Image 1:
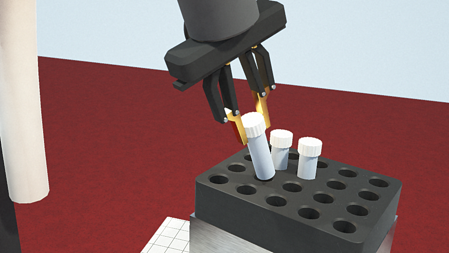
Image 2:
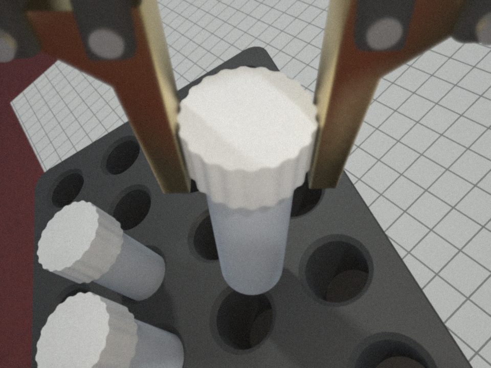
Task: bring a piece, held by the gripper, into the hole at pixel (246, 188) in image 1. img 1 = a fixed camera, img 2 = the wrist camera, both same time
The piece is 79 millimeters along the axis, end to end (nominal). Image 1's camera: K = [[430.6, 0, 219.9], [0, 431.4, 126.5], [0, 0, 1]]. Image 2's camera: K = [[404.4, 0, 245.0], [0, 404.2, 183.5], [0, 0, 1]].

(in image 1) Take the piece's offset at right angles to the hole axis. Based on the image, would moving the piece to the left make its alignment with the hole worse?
No
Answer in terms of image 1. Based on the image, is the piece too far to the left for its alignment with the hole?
No
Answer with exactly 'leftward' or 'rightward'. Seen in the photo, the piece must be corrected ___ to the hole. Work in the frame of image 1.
leftward
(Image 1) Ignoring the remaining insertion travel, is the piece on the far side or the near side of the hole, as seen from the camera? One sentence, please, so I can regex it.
It is on the far side.
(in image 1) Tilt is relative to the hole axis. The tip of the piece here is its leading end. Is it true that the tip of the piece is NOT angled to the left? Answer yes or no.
yes
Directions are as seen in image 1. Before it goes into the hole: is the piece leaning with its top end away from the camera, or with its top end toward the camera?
toward
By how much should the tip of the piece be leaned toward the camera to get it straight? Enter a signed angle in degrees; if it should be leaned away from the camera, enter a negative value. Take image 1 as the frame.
16°
